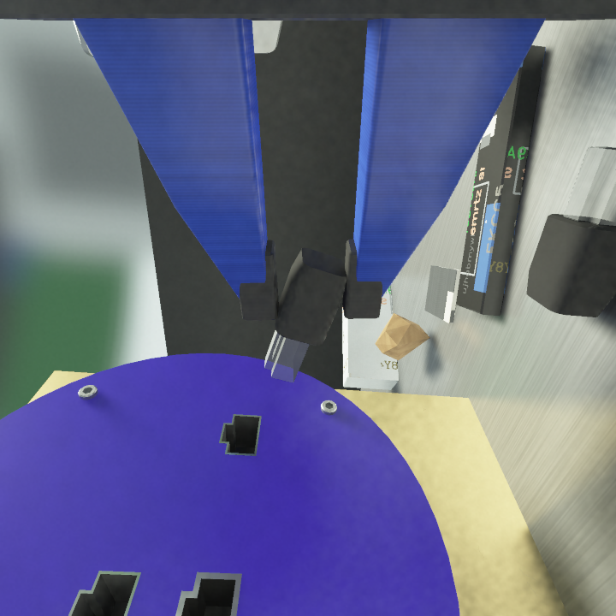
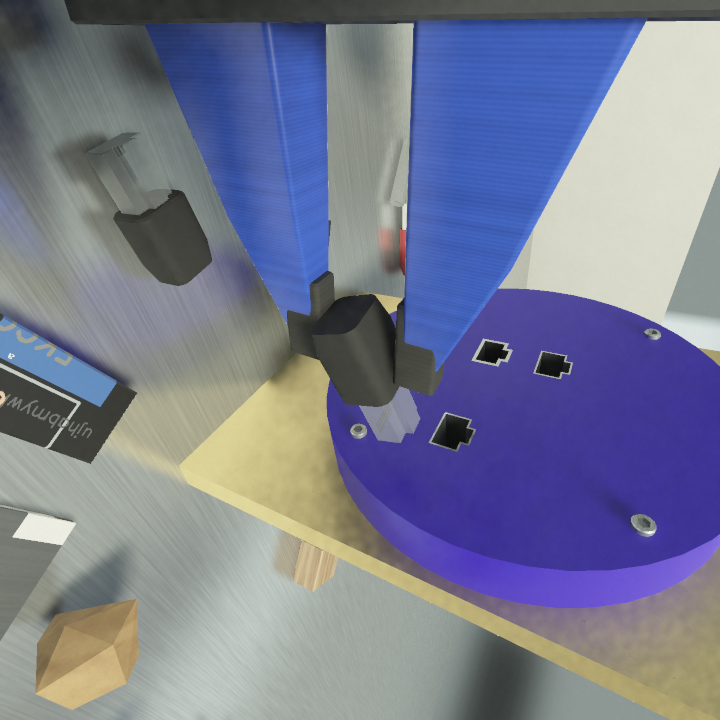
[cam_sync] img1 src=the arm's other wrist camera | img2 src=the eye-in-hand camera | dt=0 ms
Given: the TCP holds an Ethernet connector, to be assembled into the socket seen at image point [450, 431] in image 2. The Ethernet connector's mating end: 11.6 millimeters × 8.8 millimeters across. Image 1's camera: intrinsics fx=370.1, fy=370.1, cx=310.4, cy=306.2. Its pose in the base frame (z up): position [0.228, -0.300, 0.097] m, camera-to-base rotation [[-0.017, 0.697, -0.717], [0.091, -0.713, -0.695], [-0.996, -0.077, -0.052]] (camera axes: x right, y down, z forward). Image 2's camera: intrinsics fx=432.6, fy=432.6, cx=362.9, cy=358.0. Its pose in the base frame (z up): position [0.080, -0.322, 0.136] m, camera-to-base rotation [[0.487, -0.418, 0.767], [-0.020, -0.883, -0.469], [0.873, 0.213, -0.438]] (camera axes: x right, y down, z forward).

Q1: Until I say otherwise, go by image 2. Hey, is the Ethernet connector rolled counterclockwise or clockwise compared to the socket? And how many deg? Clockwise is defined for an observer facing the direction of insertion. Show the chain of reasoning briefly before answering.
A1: Across its tip, its midline runs from (383, 423) to (413, 426)
Matched to the socket, that would run from (383, 422) to (413, 426)
So it's rolled about 1° counterclockwise
So: Counterclockwise, 1°
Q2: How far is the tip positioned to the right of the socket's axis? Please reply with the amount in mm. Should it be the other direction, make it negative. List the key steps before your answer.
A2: Tip at (398, 424), socket at (450, 431)
Gap along the axis ≈ 12.5 mm
Pushed straight in, it lands at (400, 456)
Its miss has a component of 50.8 px left
Scale that way ≈ 3.6 px/mm
Offset = 50.8 / 3.6 = 14.1 mm
So: -14.1
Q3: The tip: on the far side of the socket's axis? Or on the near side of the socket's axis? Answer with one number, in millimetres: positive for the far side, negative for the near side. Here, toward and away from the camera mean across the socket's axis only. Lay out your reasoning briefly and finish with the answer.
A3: Image 2: tip at (398, 424), socket at (450, 431)
Image 1: tip at (282, 368), socket at (244, 434)
Let g be the gap along the axis, d the offset away from image 2's camera, and s the offset to the right in image 2
s ≈ -14.1 mm
In image 2 it looks 0.9 mm out along the axis: 0.69 g + 0.72 d + 0.06 s = 0.9
In image 1 it looks 17.7 mm out along the axis: 0.6 g - 0.78 d - 0.19 s = 17.7
Solving: g = 12.6 mm, d = -9.6 mm
So: -9.6
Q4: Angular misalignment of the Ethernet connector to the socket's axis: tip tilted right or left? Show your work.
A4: Tip at (398, 424)
30 mm back along its center line: (353, 333)
If it were straight, that would be at (390, 326)
The difference has a component of 37.5 px left
At about 4.57 px/mm, that's 37.5 / 4.57 = 8.2 mm
Its tail end leans asin(8.2 / 30) = 16° that way, so its tip points right
So: Right
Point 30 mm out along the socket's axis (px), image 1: (243, 354)
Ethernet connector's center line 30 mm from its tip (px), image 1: (316, 279)
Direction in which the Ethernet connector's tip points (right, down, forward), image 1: [-0.33, 0.84, 0.42]
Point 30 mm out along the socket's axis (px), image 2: (452, 346)
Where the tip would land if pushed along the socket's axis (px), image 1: (280, 397)
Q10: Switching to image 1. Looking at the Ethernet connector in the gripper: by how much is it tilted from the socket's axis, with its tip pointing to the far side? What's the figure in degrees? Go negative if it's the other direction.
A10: -6
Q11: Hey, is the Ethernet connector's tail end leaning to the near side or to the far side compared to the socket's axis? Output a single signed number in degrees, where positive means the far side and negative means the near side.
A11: 6
